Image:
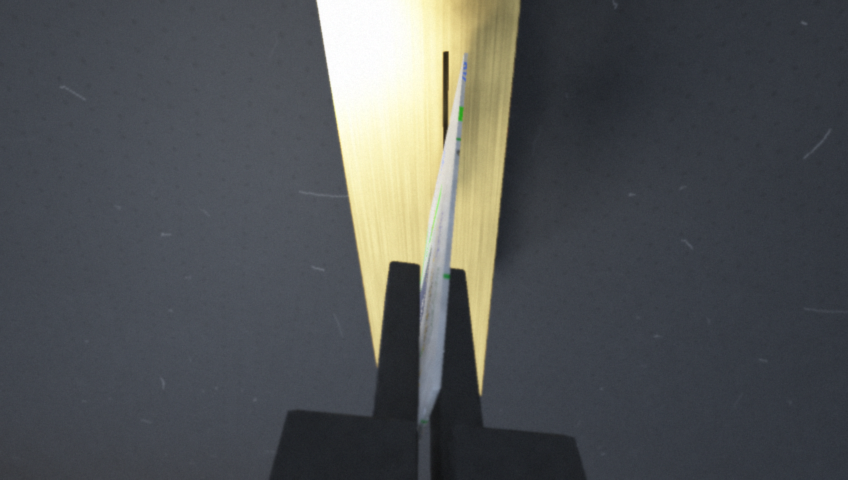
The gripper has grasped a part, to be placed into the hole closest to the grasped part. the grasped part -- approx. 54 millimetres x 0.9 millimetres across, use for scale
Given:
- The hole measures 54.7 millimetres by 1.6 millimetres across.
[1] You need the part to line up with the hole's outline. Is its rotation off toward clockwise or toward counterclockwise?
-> It's off toward clockwise.
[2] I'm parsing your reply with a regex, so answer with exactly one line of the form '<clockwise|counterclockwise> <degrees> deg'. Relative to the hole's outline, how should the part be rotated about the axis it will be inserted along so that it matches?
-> counterclockwise 10 deg
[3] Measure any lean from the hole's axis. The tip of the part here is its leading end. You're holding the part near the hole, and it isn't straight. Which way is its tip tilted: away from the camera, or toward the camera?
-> toward
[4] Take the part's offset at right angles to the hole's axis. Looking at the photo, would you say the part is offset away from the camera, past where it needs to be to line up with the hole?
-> No
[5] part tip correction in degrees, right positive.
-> -5
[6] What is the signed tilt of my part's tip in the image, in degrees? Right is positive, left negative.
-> 5°
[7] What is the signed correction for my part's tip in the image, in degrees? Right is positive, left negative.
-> -5°
